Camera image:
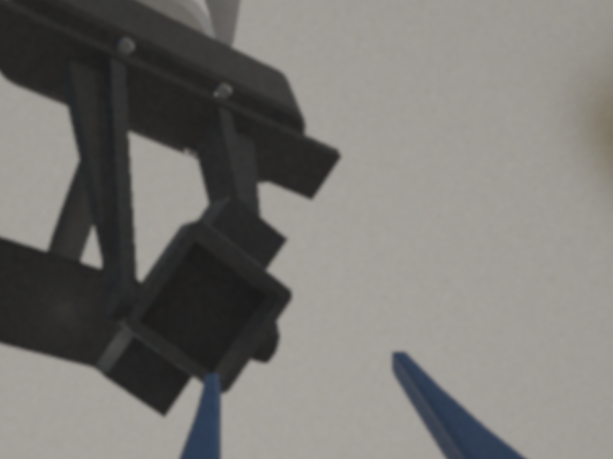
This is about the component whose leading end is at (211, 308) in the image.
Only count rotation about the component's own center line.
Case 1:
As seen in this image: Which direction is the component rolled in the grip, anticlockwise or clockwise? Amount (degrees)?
clockwise, 18.9 degrees
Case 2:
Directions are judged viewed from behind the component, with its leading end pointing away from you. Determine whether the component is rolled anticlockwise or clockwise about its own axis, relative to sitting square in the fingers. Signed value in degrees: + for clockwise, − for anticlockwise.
-18.9
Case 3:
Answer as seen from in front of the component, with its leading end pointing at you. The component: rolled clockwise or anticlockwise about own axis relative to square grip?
clockwise
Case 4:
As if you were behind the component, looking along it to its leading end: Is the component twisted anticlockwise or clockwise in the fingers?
anticlockwise
